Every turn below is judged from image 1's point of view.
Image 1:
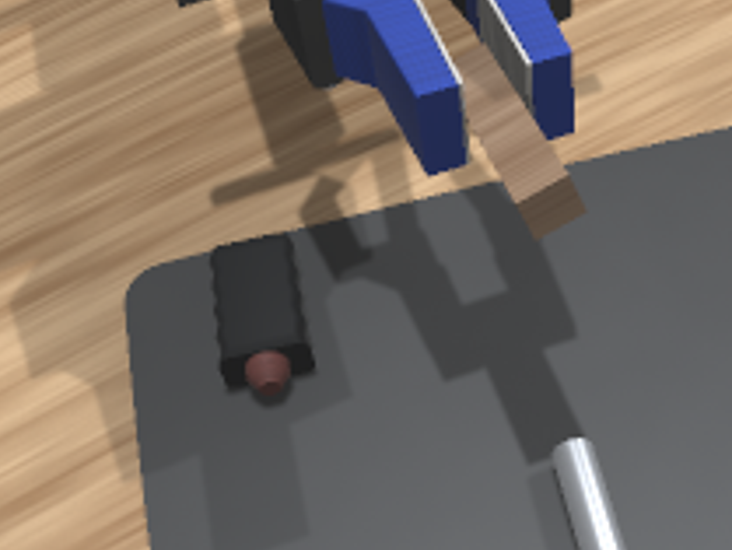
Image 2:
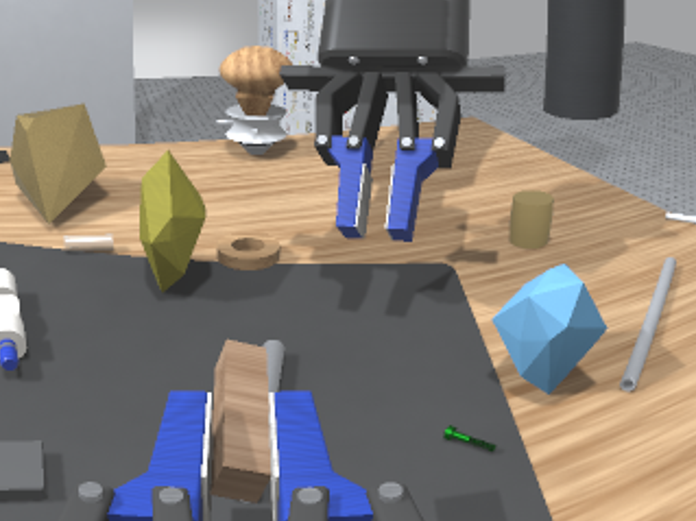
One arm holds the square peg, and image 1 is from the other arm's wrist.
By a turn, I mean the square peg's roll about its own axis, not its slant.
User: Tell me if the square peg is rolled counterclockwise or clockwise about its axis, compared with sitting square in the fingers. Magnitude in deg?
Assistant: counterclockwise, 17°
